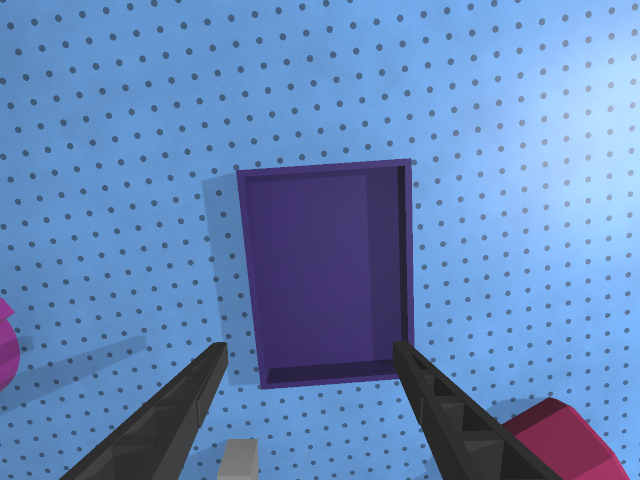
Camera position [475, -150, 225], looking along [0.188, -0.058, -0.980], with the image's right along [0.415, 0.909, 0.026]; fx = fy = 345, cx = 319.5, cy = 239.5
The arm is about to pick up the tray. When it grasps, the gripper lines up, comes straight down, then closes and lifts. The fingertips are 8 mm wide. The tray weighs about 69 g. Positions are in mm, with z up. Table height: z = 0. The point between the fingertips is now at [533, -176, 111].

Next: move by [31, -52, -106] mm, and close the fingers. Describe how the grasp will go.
It's held firmly, and lifts cleanly.

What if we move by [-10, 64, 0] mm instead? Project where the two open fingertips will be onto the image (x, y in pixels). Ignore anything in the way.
[382, 254] and [553, 254]

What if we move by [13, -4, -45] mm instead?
[254, 331] and [374, 330]

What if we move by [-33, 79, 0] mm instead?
[398, 173] and [576, 174]

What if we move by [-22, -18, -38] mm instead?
[190, 285] and [319, 284]
